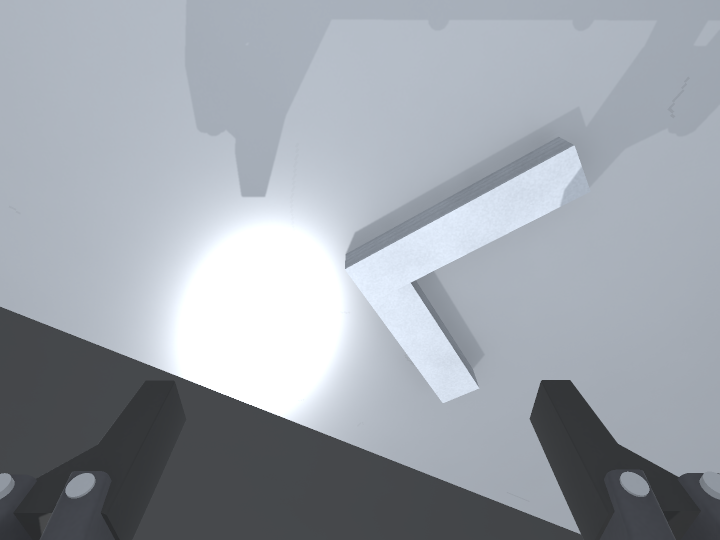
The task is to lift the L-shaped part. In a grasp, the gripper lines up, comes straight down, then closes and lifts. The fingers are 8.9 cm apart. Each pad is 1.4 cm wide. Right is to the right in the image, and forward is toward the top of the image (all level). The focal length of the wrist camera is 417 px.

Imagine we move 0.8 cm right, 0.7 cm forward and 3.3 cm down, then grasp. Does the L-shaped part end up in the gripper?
No.
